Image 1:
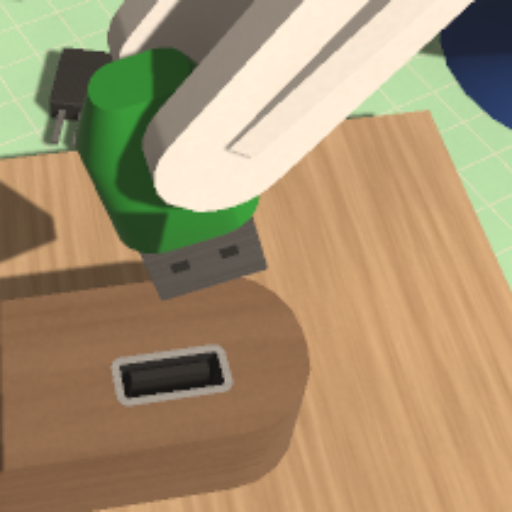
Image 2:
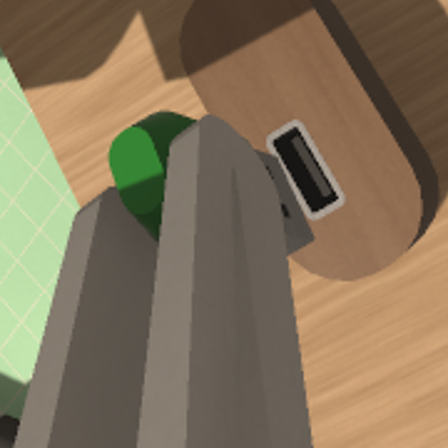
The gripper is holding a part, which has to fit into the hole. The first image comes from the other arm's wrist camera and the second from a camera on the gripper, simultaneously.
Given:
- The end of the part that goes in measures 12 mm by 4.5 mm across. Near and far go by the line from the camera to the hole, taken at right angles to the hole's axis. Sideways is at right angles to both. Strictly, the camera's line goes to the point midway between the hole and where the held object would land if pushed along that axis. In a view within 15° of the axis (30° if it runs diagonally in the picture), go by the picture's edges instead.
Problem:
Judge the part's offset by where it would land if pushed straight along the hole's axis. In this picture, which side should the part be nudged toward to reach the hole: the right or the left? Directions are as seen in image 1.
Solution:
It should be nudged toward the left.
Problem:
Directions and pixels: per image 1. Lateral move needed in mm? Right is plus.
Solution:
-2.9 mm
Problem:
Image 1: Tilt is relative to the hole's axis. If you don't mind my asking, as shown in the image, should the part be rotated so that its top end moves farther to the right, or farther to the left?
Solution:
Its top end should move 15° farther to the right.
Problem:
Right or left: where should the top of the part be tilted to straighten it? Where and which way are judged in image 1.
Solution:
right
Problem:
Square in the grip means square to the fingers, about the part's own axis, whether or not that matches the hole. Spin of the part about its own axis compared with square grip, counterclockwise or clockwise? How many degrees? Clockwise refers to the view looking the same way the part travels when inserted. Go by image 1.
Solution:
clockwise, 3°
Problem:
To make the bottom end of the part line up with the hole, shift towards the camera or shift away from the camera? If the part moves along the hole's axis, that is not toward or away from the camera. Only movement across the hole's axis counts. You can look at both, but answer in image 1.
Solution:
towards
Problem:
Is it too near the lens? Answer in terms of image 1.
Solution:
No
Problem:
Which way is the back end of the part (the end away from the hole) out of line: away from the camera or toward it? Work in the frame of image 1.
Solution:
Toward it
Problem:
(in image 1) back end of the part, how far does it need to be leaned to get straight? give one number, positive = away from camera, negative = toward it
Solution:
+6°
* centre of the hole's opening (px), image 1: (171, 374)
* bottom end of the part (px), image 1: (210, 269)
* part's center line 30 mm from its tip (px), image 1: (144, 95)
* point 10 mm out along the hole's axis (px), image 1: (176, 330)
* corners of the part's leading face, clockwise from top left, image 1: (153, 268), (258, 236), (268, 270), (161, 302)
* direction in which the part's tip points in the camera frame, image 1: [0.24, 0.54, 0.81]
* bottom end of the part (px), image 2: (282, 205)
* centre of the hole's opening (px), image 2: (304, 169)
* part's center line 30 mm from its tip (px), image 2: (149, 173)
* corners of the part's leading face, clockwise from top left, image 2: (249, 172), (277, 155), (316, 239), (287, 257)
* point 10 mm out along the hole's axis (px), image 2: (283, 177)
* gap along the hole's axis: 19.6 mm
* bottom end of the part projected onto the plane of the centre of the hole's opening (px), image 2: (323, 186)
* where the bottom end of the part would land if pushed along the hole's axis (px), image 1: (197, 361)
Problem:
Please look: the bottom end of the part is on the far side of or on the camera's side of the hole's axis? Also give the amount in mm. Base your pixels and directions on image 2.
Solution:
camera's side, 1.7 mm
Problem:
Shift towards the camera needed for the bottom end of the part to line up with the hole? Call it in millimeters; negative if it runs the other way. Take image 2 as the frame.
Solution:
-1.7
